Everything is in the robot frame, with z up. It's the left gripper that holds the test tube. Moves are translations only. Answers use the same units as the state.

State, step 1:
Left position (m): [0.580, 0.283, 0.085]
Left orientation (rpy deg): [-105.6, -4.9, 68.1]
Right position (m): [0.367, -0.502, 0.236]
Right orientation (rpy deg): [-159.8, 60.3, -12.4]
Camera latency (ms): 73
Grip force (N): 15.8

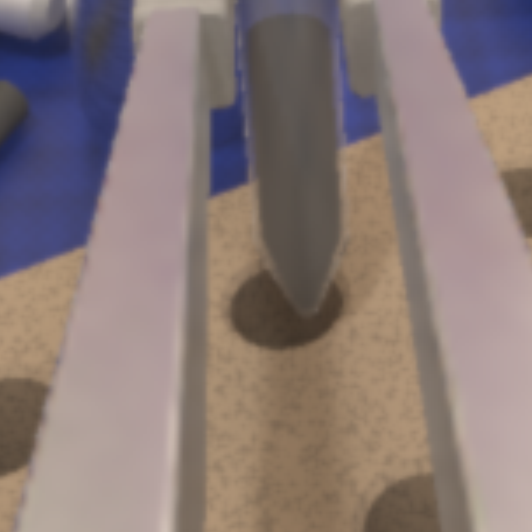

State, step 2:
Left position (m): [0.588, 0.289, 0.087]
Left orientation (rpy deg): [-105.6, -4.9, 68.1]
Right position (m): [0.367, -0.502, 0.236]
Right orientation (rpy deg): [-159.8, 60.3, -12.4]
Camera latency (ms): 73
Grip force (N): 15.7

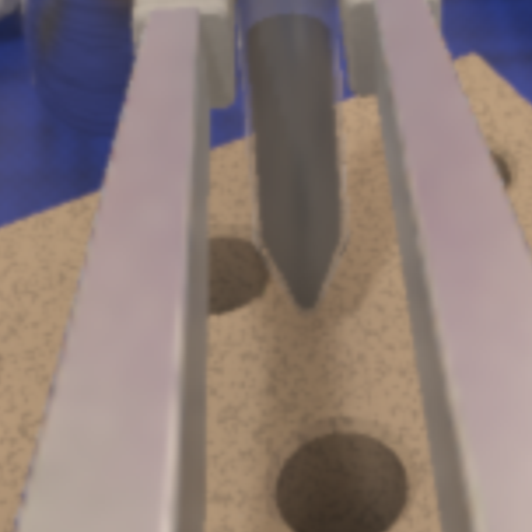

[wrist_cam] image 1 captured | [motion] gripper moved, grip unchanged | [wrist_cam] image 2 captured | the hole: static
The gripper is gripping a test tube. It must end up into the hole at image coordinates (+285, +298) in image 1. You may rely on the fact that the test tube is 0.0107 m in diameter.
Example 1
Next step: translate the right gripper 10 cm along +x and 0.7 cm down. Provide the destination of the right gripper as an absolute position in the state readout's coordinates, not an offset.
[0.467, -0.502, 0.229]
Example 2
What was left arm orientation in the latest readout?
[-105.6, -4.9, 68.1]
